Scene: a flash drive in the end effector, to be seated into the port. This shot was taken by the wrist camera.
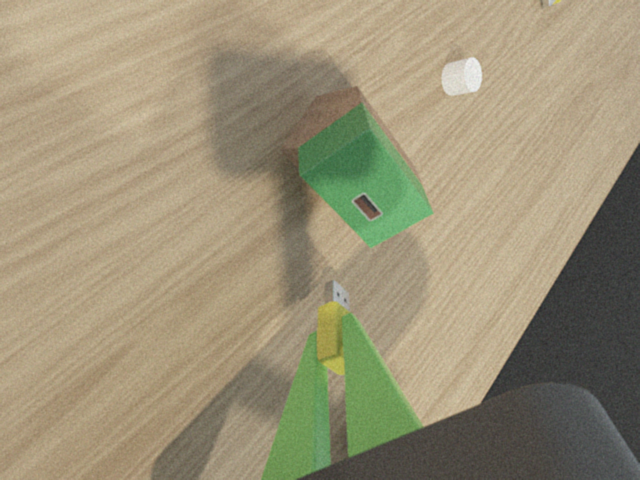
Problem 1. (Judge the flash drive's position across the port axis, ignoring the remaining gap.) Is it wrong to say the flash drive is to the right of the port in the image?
Yes
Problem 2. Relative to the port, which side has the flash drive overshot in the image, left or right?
Left
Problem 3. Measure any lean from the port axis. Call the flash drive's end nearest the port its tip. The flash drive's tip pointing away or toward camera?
toward
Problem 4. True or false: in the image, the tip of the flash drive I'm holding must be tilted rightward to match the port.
False
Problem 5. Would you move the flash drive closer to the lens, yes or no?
Yes
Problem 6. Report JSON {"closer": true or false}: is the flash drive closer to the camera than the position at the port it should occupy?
{"closer": false}
